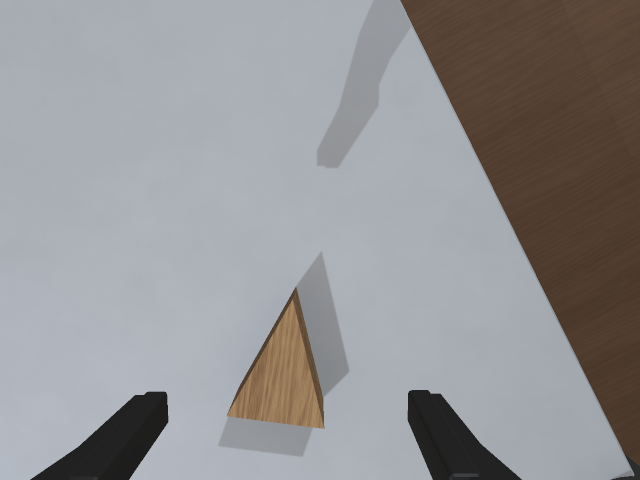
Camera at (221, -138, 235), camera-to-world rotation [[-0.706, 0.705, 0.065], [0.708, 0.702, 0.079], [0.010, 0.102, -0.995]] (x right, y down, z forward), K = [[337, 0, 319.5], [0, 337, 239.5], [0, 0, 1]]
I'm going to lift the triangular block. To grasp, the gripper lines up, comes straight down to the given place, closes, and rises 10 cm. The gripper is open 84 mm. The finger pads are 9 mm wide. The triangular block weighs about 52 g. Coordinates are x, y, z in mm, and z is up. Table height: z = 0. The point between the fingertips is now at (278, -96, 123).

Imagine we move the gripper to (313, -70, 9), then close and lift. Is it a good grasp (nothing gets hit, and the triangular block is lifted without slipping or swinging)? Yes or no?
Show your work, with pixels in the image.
Open fingertips: (233, 367) and (353, 366)
Their height above the table: 9 mm
Way in: clear.
The fingers overlap it by 26 mm from their tips.
Width at the pads: 46 mm
Once gripped, the pads press on it about 20° from head-on.
Weight: about 52 g
Center of mass: (283, 369), 3 mm horizontally from the middle of where it's gripped
The pads can hold that.
Answer: Yes

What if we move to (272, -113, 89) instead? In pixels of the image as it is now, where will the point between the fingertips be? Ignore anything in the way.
(276, 327)

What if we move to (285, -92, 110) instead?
(286, 405)
